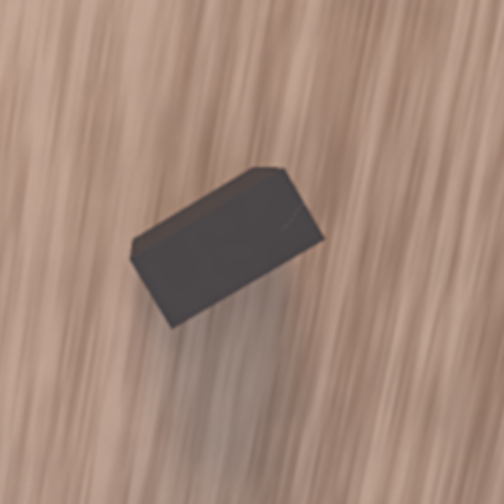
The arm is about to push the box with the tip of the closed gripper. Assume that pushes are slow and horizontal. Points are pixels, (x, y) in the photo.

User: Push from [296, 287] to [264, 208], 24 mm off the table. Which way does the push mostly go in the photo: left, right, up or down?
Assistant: up

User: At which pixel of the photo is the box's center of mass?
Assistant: [216, 239]

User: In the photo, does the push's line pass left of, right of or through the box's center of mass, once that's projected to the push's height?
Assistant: Right of it

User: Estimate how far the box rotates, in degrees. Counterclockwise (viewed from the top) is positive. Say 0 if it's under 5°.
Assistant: 28
